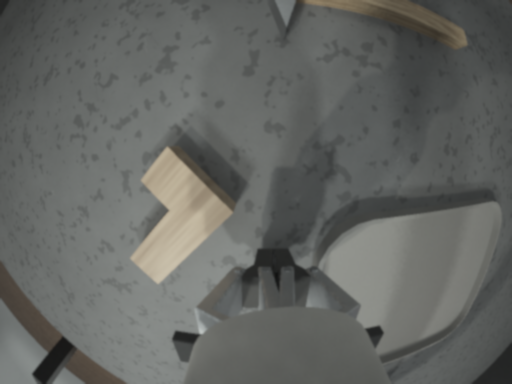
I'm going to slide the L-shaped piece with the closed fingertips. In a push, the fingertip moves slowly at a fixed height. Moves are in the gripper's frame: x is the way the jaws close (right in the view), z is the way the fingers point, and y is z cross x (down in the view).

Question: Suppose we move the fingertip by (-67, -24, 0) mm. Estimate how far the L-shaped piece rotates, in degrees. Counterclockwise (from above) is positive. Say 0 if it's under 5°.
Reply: -20
